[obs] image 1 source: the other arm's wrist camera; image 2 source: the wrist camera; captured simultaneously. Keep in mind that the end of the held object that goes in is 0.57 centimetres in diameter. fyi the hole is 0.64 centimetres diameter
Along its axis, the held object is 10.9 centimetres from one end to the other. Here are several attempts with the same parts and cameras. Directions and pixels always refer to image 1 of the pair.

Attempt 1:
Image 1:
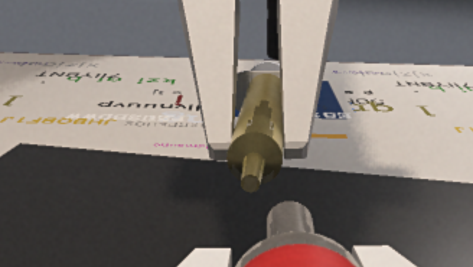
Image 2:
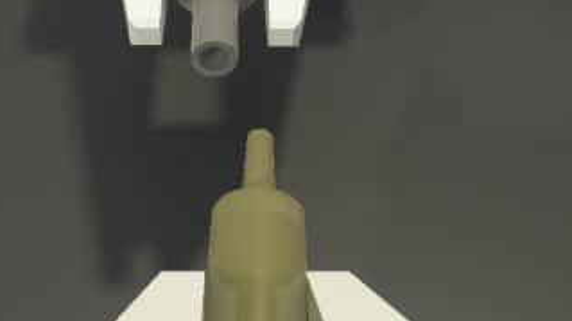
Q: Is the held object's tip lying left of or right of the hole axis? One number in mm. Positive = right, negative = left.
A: -8

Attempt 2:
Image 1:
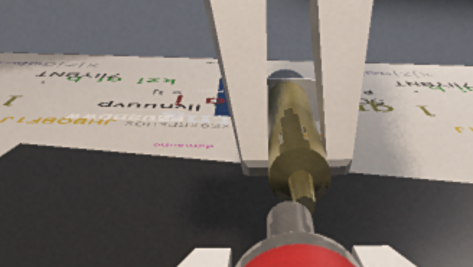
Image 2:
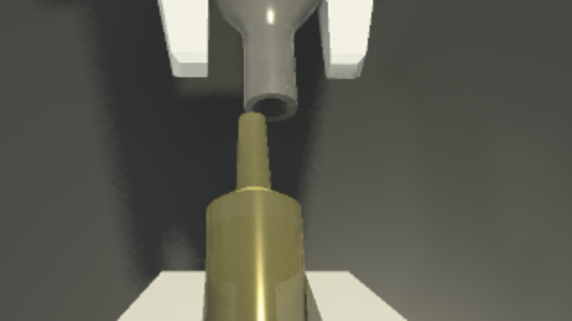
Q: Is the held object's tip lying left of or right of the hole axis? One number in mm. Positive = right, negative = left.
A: 4

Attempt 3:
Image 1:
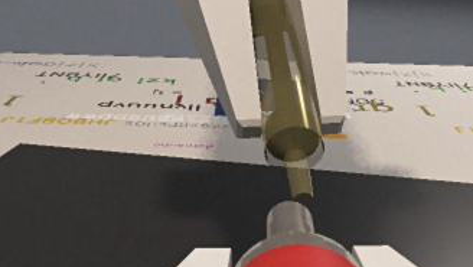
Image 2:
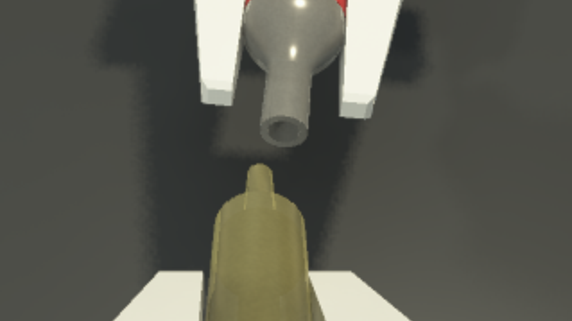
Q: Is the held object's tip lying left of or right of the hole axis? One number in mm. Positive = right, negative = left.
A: 4
